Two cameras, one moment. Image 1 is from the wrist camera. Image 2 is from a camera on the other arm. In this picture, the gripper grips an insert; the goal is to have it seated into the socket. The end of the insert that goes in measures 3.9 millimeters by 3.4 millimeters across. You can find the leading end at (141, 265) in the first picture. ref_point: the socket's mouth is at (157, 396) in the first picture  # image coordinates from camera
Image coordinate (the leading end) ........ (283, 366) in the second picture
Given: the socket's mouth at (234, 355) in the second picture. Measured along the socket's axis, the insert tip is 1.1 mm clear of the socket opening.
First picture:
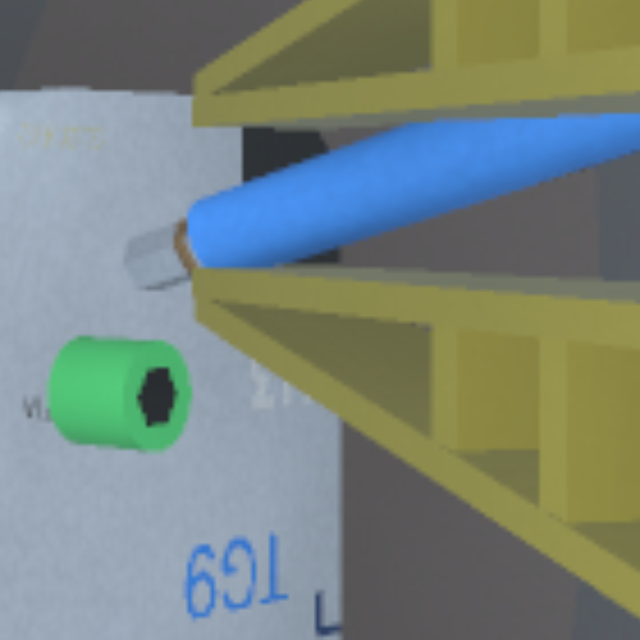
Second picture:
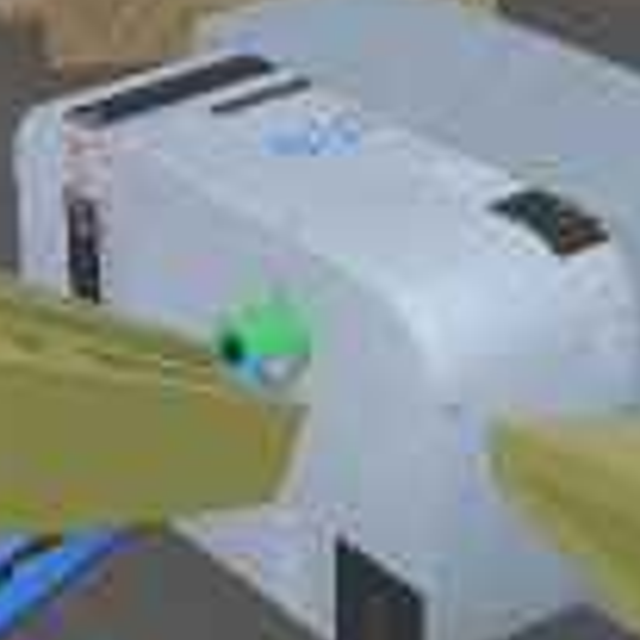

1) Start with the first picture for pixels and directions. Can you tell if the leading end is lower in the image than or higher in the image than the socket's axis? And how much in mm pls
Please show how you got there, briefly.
Leading end at (141, 265), socket at (157, 396)
Gap along the axis ≈ 1.1 mm
Pushed straight in, it lands at (127, 265)
Its miss has a component of 129.1 px up in the image
Scale that way ≈ 15.33 px/mm
Offset = 129.1 / 15.33 = 8.4 mm
=> Higher, 8.4 mm

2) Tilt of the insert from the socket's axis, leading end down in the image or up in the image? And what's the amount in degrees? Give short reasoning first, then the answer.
Leading end at (141, 265)
20 mm back along its center line: (420, 170)
If it were straight, that would be at (431, 274)
The difference has a component of 104.4 px up in the image
At about 17.45 px/mm, that's 104.4 / 17.45 = 6.0 mm
Its back end leans asin(6.0 / 20) = 17° that way, so its leading end points down in the image
=> Down, 17 degrees

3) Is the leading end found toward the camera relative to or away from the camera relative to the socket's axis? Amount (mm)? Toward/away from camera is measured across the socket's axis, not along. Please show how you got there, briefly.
The first picture: leading end at (141, 265), socket at (157, 396)
The second picture: leading end at (283, 366), socket at (234, 355)
Let g be the gap along the axis, d the offset away from the first picture's camera, and s the offset downward in the first picture
s ≈ -8.4 mm
In the first picture it looks -1.6 mm out along the axis: 0.81 g + 0.59 d + 0.02 s = -1.6
In the second picture it looks 2.5 mm across the axis (down is positive): 0.77 d - 0.64 s = 2.5
Solving: g = 1.0 mm, d = -3.7 mm
=> Toward, 3.7 mm

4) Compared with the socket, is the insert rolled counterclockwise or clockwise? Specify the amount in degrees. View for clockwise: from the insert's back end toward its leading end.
Can't tell exactly from this view: somewhere between 26 degrees clockwise and 4 degrees counterclockwise. I'd look again from closer, or from another side.
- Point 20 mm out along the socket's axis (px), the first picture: (442, 422)
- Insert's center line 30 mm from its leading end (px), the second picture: (78, 524)
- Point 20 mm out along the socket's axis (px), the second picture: (57, 423)
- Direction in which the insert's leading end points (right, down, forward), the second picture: [0.68, -0.34, 0.65]
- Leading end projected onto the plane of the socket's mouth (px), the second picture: (293, 362)
